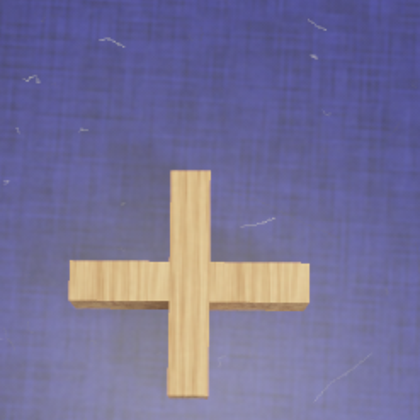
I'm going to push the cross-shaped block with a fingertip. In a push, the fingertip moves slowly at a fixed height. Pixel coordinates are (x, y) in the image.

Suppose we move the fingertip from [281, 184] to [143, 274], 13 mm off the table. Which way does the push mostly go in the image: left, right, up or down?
left

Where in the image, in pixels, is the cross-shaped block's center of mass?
[189, 286]

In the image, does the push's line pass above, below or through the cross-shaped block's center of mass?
Above it

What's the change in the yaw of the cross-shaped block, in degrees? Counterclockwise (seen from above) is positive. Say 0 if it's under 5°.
42
